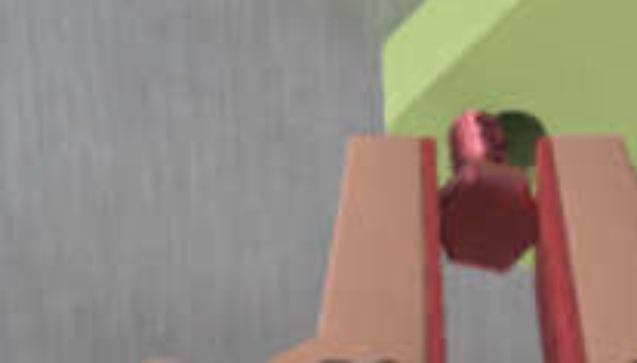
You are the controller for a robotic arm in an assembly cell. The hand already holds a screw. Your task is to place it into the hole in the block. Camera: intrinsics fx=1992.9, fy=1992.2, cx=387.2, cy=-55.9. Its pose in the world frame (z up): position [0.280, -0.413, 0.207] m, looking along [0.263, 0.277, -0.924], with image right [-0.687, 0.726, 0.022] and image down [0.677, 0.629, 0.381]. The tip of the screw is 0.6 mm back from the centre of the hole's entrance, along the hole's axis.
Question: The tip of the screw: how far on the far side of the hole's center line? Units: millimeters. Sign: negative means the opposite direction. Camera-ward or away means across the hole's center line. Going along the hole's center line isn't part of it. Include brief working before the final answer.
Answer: Tip at (475, 135), hole at (512, 141)
Gap along the axis ≈ 0.6 mm
Pushed straight in, it lands at (475, 133)
Its miss has a component of 14.0 px to the near side
Scale that way ≈ 8.37 px/mm
Offset = 14.0 / 8.37 = 1.7 mm
Final answer: -1.7
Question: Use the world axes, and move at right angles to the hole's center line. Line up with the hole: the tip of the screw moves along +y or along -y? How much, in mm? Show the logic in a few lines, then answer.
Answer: Move right ≈ 3.7 mm, along [-0.79, 0.61, 0.00]
Move to the far side ≈ 1.7 mm, along [0.61, 0.79, 0.00]
y: 3.7 × 0.61 + 1.7 × 0.79 = 3.6 mm
Final answer: +y, 3.6 mm
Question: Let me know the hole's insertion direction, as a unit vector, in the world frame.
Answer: [0.00, 0.00, -1.00]
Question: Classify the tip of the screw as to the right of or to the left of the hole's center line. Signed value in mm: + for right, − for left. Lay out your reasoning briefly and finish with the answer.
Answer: Tip at (475, 135), hole at (512, 141)
Gap along the axis ≈ 0.6 mm
Pushed straight in, it lands at (475, 133)
Its miss has a component of 35.2 px left
Scale that way ≈ 9.46 px/mm
Offset = 35.2 / 9.46 = 3.7 mm
Final answer: -3.7
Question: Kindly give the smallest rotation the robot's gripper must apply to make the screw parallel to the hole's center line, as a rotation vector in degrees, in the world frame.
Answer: [-8, 6, 0]
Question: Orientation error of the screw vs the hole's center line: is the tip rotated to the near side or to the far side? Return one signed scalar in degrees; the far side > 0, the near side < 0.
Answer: 10
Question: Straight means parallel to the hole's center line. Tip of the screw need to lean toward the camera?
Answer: Yes
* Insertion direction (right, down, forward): [-0.02, -0.38, 0.92]
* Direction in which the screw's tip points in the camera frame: [0.00, -0.22, 0.98]
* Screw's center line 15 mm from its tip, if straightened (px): (485, 207)
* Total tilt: 10°
